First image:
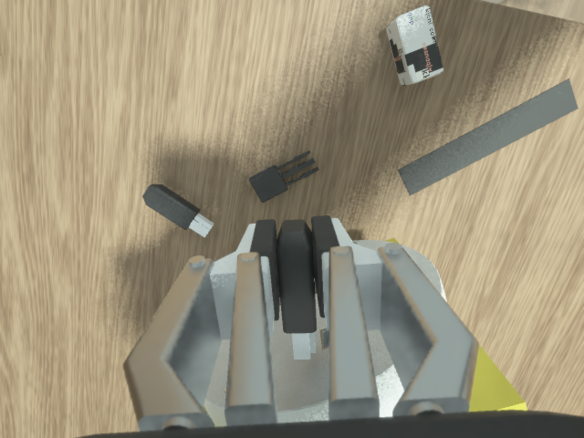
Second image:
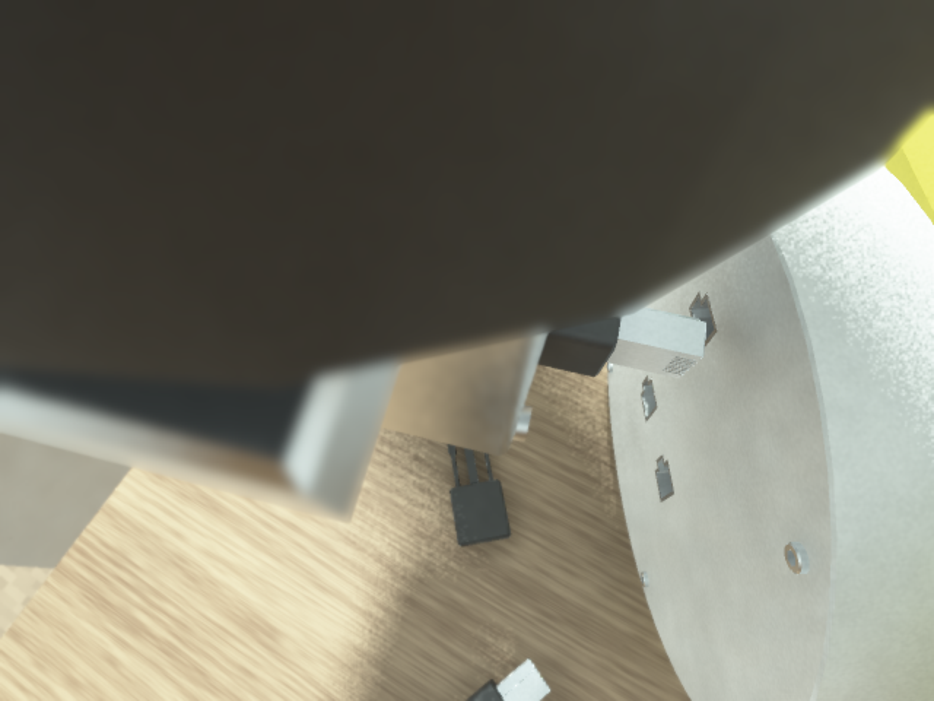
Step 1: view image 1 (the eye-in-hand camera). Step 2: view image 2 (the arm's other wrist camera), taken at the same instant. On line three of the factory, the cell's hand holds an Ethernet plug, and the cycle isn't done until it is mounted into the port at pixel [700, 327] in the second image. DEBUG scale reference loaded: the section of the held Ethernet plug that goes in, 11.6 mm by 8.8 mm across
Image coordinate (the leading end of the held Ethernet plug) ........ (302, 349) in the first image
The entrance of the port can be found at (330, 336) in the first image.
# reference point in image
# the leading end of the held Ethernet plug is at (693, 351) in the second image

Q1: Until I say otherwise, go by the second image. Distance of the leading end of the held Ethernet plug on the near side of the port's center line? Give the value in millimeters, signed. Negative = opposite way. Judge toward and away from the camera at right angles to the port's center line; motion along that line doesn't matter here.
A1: 16

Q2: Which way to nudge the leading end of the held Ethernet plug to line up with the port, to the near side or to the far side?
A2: Far side

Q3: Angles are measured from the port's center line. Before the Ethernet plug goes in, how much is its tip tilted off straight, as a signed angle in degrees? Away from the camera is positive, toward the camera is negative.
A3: -3°

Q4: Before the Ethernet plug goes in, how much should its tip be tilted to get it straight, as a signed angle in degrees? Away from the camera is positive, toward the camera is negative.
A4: +3°

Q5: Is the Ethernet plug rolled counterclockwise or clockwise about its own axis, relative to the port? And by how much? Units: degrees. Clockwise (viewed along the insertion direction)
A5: 3° clockwise

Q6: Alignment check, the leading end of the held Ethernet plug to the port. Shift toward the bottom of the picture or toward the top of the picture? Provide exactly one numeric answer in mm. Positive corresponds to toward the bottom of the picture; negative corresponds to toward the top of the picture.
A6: -5
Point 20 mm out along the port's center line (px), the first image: (315, 300)
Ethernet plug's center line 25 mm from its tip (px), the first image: (298, 298)
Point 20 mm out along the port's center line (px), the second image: (605, 333)
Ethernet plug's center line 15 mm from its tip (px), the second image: (610, 333)
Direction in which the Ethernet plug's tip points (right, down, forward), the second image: [0.97, 0.22, -0.10]
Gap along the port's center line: 8 mm
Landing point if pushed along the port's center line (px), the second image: (737, 348)
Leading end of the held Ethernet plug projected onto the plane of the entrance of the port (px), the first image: (308, 364)

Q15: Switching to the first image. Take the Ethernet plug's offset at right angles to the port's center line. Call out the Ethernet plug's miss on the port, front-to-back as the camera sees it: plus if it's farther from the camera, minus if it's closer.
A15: -11 mm
